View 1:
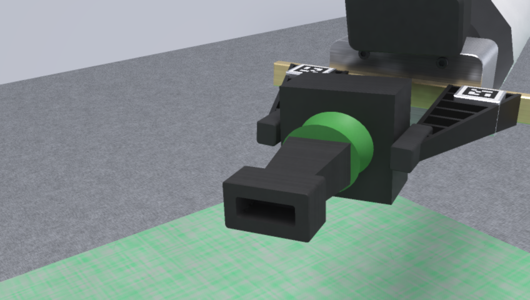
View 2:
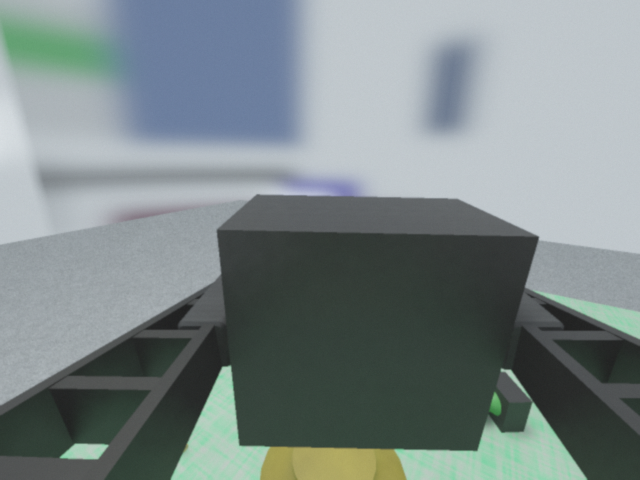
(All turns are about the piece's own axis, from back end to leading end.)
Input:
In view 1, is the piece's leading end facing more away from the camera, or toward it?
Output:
toward
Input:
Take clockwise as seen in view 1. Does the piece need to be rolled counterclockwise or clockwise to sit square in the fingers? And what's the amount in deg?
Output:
3° clockwise
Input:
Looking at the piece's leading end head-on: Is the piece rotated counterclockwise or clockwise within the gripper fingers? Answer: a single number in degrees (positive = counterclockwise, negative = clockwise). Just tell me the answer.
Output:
3
